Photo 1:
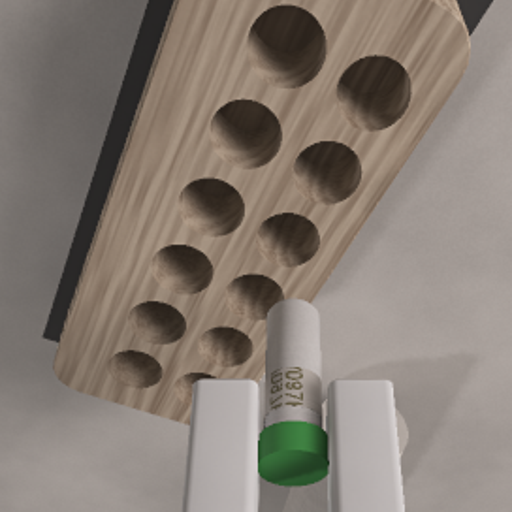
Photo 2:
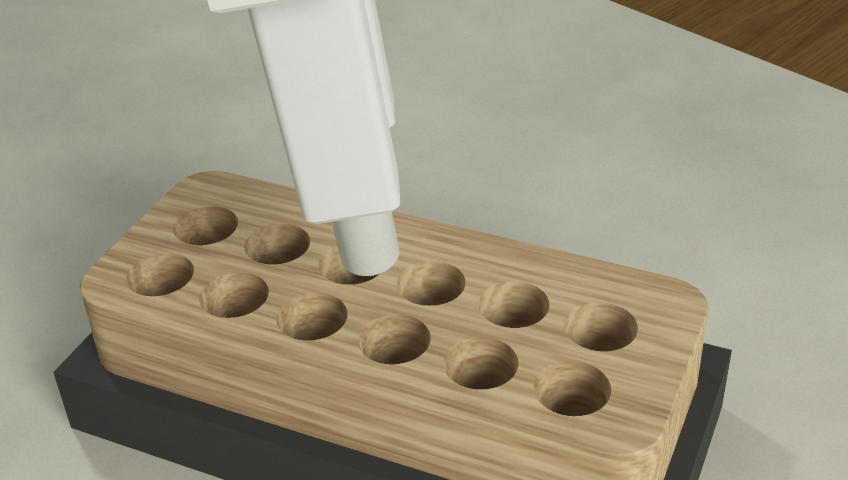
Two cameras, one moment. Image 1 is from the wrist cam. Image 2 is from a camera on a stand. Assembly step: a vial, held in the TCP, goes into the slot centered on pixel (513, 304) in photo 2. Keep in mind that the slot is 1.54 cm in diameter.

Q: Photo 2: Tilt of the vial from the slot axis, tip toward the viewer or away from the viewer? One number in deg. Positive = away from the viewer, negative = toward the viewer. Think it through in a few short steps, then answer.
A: Tip at (371, 258)
10 mm back along its center line: (362, 218)
If it were straight, that would be at (368, 218)
The difference has a component of 0.1 px toward the viewer
At about 3.13 px/mm, that's 0.1 / 3.13 = 0.0 mm
Its rear end leans asin(0.0 / 10) = 0° that way
Answer: 0

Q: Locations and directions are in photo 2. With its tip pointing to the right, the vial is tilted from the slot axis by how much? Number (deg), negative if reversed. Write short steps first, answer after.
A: Tip at (371, 258)
10 mm back along its center line: (362, 218)
If it were straight, that would be at (368, 218)
The difference has a component of 5.9 px to the left
At about 5.19 px/mm, that's 5.9 / 5.19 = 1.1 mm
Its rear end leans asin(1.1 / 10) = 6° that way, so its tip points to the right
Answer: 6

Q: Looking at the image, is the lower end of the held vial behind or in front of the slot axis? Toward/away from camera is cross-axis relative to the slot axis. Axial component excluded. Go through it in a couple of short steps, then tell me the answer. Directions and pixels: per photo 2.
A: Photo 2: tip at (371, 258), slot at (513, 304)
Photo 1: tip at (293, 315), slot at (245, 135)
Let g be the gap along the axis, d the offset away from photo 2's camera, and s the offset to the right in photo 2
s ≈ -29.2 mm
In photo 2 it looks 8.4 mm out along the axis: 0.75 g + 0.66 d + 0.05 s = 8.4
In photo 1 it looks 13.4 mm across the axis (right is positive): -1.0 d - 0.08 s = 13.4
Solving: g = 22.9 mm, d = -11.1 mm
Answer: in front
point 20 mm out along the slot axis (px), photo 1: (241, 187)
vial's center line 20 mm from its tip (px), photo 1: (293, 387)
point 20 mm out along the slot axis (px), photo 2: (515, 231)
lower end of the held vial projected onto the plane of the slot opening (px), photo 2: (378, 343)
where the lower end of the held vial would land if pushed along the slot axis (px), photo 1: (292, 252)

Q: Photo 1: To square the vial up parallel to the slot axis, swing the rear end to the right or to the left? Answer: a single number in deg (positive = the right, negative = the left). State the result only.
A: 0
